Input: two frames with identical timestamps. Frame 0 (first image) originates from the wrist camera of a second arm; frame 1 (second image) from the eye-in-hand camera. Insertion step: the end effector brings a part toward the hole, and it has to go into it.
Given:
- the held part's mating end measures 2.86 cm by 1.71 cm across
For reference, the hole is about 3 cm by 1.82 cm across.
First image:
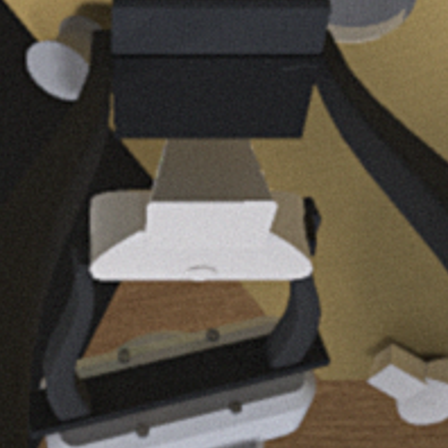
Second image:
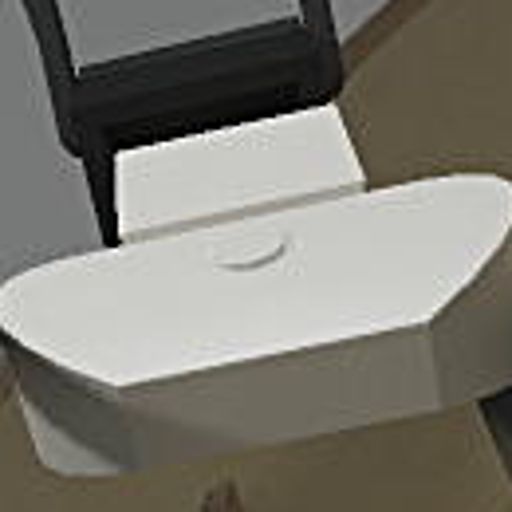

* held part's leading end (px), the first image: (210,169)
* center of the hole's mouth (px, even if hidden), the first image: (203,92)
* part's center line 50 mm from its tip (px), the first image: (194,256)
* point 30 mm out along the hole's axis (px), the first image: (195,181)
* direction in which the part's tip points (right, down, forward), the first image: [0.00, -0.59, -0.81]
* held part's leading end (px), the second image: (236,185)
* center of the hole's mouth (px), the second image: (212,163)
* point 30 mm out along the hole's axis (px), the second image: (221,222)
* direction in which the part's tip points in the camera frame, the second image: [-0.02, -0.50, 0.87]
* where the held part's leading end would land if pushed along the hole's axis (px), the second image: (228,144)
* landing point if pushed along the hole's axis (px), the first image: (218,101)
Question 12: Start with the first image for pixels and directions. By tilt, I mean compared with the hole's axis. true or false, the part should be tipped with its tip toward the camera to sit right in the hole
false
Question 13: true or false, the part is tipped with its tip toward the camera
true
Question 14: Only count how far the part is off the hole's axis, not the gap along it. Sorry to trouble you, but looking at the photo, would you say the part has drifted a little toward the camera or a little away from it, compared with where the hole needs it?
toward
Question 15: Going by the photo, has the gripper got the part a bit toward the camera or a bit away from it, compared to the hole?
A bit toward the camera, 1.8 mm.
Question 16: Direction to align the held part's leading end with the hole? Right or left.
left
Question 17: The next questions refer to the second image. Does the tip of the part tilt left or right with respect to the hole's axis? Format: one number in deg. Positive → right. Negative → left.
-2
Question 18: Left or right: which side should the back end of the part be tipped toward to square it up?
Left
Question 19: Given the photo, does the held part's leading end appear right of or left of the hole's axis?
right
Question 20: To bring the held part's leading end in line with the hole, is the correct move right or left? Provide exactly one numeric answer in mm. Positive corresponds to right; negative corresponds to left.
-2.2
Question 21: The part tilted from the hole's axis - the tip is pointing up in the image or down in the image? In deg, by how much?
up, 9°
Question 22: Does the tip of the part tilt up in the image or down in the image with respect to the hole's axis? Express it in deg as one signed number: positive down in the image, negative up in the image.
-9
